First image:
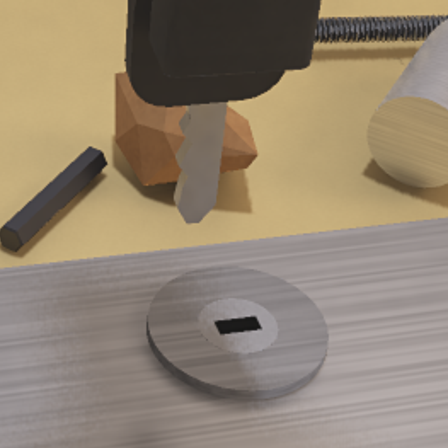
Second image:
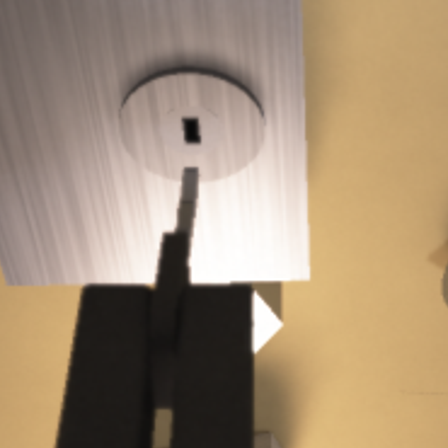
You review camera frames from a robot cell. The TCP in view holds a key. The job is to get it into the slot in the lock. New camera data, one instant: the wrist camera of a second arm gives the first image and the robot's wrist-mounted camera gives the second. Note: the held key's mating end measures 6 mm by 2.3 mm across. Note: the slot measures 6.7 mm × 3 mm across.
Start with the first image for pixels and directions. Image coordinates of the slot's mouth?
x=238, y=325
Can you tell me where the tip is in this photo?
x=190, y=218
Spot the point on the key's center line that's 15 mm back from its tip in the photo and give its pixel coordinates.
x=199, y=132
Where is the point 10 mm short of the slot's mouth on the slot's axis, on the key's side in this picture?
x=247, y=275
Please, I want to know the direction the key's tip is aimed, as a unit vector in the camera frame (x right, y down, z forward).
[-0.03, 0.75, 0.67]
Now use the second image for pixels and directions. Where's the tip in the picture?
x=191, y=171
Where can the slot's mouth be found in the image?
x=191, y=130
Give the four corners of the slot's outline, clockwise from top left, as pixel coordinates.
x=181, y=117, x=198, y=116, x=201, y=143, x=185, y=144
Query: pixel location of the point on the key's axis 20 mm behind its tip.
x=180, y=260
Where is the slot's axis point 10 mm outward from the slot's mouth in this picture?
x=188, y=168
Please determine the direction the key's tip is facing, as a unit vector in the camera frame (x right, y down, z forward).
[0.06, -0.62, 0.78]
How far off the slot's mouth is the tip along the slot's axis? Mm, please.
20 mm
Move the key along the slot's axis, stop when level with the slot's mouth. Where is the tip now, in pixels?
x=198, y=92
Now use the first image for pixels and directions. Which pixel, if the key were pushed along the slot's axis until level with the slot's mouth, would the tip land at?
x=175, y=323
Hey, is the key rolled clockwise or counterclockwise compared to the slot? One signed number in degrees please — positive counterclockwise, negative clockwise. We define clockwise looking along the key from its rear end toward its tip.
-3.1
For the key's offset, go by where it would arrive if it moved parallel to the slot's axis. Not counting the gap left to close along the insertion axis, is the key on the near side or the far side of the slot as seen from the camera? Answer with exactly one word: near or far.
near
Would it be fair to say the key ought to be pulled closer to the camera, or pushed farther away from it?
pushed
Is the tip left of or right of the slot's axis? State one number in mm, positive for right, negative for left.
-9
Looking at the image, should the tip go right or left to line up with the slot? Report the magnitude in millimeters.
9 mm right
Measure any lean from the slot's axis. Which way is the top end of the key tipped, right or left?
It's tipped left.
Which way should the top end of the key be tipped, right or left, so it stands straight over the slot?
It should be tipped right.
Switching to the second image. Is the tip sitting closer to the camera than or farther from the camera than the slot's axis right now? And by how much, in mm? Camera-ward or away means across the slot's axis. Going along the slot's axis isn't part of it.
9 mm closer
